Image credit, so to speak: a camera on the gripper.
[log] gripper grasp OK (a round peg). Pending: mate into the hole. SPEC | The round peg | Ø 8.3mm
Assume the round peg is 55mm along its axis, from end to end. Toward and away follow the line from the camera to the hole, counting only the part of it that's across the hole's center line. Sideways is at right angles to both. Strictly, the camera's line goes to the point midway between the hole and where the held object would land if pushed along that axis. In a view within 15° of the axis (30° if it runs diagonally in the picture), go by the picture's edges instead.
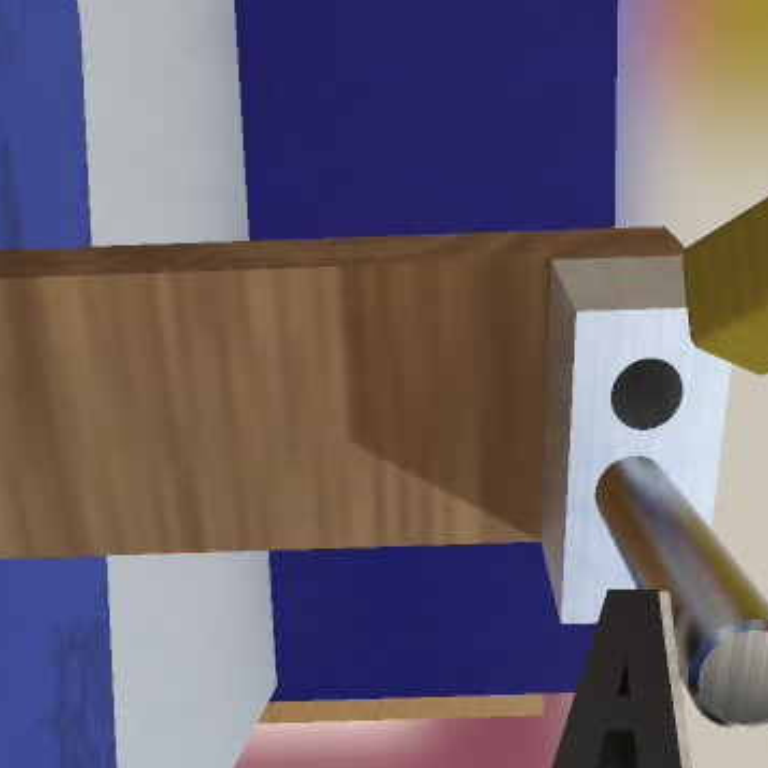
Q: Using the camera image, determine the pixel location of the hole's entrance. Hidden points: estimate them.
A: [646, 394]

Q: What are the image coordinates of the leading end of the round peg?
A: [632, 492]

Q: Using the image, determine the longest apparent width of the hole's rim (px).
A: 76

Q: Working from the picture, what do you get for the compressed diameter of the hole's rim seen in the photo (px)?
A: 67

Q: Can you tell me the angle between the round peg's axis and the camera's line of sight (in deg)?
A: 16

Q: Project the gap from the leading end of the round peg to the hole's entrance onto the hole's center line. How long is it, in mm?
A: 28.7 mm

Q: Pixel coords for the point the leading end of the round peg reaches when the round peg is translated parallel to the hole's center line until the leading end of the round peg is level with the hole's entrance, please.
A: [596, 408]

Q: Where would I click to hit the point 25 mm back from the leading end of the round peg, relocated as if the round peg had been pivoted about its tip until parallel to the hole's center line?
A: [675, 593]

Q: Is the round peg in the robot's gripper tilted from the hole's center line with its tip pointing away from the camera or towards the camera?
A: away

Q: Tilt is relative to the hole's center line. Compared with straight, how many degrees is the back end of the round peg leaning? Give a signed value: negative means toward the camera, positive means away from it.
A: -8°

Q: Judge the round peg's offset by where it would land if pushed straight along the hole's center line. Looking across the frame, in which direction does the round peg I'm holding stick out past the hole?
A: To the left.

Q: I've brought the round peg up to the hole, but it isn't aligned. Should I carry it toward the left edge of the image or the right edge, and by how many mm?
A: The right edge, 6.5 mm

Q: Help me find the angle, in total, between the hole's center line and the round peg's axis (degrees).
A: 9
